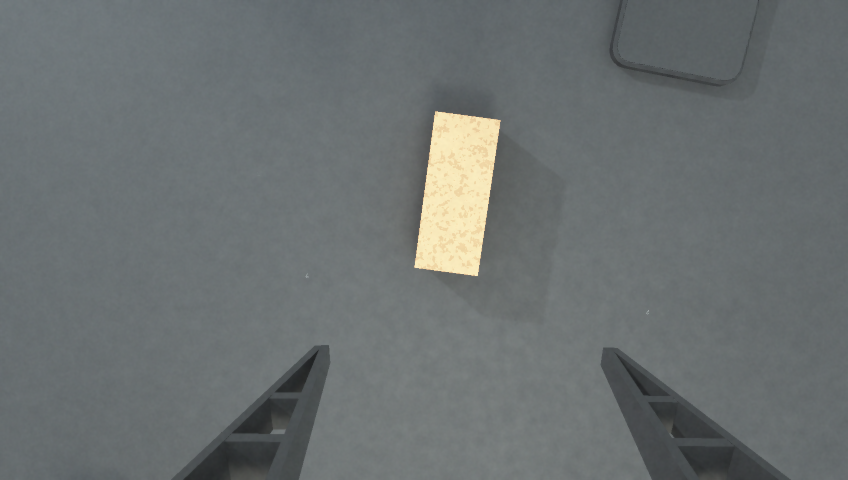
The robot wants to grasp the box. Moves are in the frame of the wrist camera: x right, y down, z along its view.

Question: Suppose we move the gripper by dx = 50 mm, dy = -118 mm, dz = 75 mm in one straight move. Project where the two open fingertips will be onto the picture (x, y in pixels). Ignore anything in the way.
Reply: (479, 36) and (660, 36)

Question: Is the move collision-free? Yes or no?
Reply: Yes
